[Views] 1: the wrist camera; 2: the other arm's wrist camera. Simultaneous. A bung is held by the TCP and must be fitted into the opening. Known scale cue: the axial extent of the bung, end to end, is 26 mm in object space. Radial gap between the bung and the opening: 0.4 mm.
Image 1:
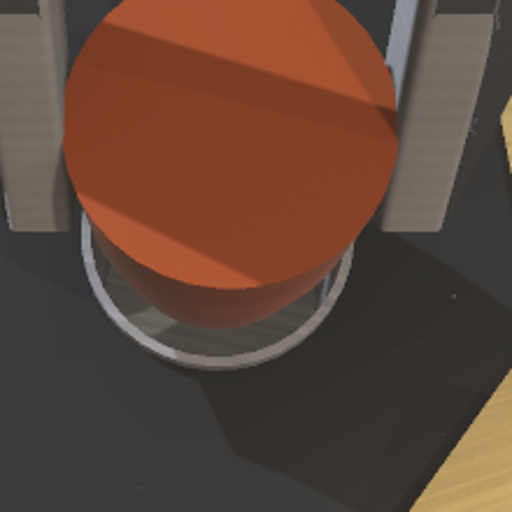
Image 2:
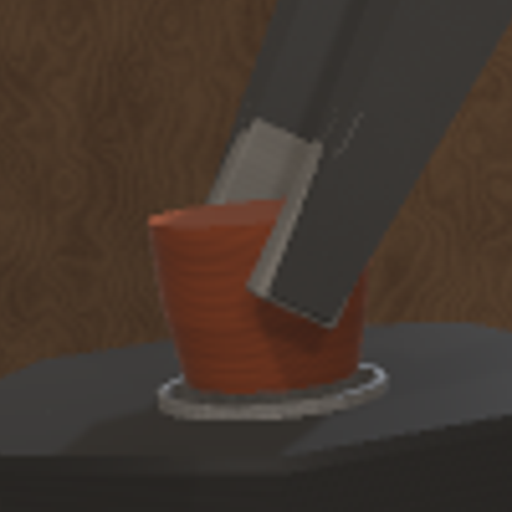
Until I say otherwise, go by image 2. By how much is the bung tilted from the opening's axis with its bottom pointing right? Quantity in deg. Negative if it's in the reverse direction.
0

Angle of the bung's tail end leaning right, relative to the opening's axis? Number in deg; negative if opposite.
0

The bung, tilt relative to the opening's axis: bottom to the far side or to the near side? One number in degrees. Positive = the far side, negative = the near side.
0

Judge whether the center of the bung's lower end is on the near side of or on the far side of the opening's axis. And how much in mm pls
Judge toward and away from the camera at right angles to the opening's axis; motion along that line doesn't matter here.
Far side, 0.1 mm
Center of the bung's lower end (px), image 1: (218, 227)
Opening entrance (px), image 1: (217, 232)
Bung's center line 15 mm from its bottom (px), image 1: (224, 174)
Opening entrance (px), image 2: (271, 382)
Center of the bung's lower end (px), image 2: (272, 374)
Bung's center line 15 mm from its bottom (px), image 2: (264, 282)
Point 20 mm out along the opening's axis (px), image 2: (261, 259)
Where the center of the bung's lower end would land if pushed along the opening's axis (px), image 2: (272, 382)
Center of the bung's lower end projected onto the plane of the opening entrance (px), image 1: (217, 231)
